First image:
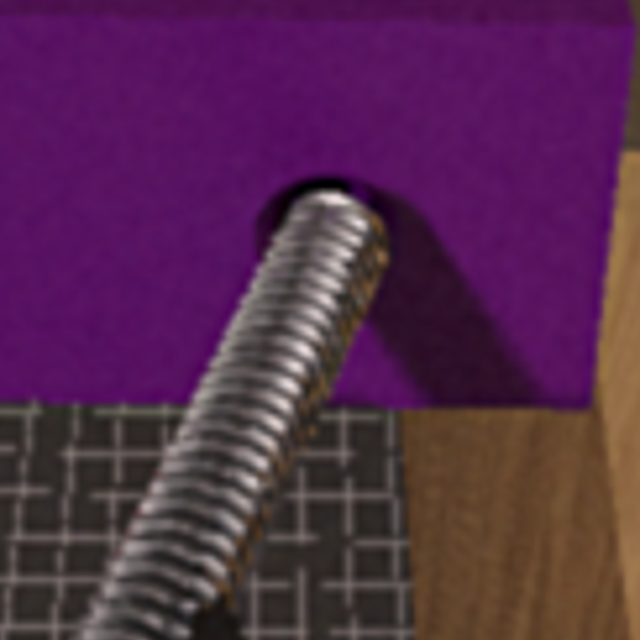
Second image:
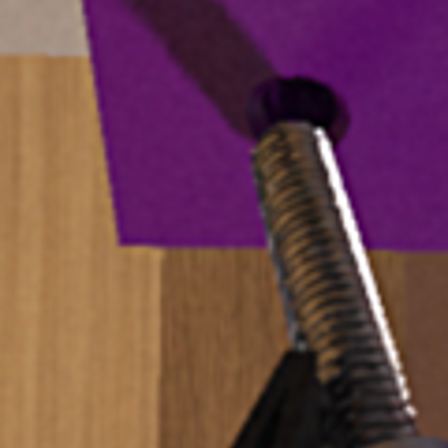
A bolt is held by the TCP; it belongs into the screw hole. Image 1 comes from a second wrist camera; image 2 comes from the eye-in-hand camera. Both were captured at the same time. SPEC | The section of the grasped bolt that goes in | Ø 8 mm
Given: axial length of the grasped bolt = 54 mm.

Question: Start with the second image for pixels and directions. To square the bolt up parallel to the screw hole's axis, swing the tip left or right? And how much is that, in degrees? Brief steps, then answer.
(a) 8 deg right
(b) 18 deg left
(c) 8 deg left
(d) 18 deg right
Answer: Tip at (287, 152)
30 mm back along its center line: (345, 361)
If it were straight, that would be at (218, 400)
The difference has a component of 111.6 px right
At about 11.99 px/mm, that's 111.6 / 11.99 = 9.3 mm
Its back end leans asin(9.3 / 30) = 18° that way, so its tip points left
So: d
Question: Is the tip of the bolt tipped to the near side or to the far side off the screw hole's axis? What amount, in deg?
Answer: Far side, 11 deg
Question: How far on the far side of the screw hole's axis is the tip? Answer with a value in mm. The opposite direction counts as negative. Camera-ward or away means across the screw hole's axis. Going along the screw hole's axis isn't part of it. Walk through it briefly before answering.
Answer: The second image: tip at (287, 152), screw hole at (297, 115)
The first image: tip at (339, 233), screw hole at (328, 234)
Let g be the gap along the axis, d the offset away from the second image's camera, and s the offset to the right in the second image
s ≈ 0.0 mm
In the second image it looks 3.8 mm out along the axis: 0.65 g + 0.76 d = 3.8
In the first image it looks -0.1 mm out along the axis: 0.63 g - 0.73 d - 0.27 s = -0.1
Solving: g = 2.8 mm, d = 2.6 mm
So: 2.6
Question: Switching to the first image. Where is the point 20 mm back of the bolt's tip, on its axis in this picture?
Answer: (241, 442)
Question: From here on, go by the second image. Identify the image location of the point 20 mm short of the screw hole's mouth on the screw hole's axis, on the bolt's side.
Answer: (257, 260)
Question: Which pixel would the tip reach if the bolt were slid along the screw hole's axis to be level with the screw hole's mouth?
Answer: (292, 133)
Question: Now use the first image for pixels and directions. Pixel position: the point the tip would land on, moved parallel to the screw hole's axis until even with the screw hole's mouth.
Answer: (338, 208)
